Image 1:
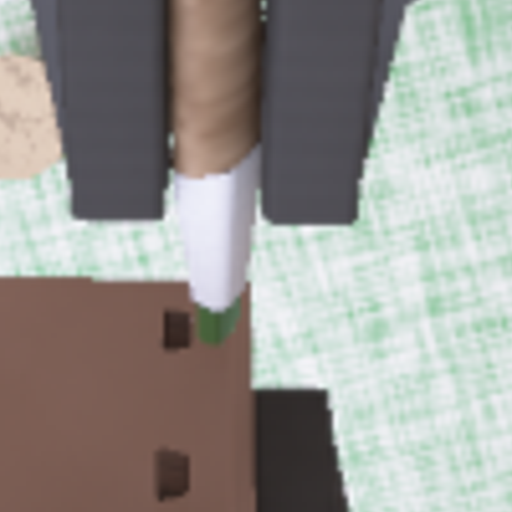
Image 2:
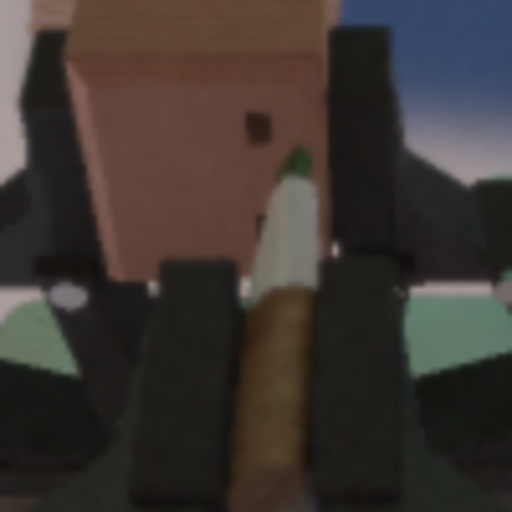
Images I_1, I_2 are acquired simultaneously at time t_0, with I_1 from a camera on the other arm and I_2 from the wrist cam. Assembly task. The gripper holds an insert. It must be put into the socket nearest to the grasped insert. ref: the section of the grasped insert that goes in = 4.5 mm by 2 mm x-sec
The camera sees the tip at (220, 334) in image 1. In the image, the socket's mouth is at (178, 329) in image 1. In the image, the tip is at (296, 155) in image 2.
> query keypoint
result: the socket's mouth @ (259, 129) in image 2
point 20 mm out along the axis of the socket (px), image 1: (178, 149)
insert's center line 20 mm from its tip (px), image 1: (217, 144)
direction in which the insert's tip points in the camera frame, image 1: [0.02, 0.76, 0.65]
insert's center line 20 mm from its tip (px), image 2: (282, 313)
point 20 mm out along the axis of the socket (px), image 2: (248, 287)
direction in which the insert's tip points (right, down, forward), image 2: [0.03, -0.64, 0.77]
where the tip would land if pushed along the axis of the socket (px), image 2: (296, 143)
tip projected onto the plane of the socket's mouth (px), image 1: (219, 348)

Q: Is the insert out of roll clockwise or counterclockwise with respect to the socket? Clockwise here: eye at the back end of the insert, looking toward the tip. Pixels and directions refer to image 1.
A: clockwise

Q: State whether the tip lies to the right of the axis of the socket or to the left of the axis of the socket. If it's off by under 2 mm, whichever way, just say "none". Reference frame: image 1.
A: right

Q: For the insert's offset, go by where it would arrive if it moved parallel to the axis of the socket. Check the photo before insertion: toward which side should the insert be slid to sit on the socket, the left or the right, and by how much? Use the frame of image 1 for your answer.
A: The left, 3.6 mm

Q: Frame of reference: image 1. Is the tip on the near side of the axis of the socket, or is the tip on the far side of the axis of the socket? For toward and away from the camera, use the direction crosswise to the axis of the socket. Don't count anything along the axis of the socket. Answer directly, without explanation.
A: near side
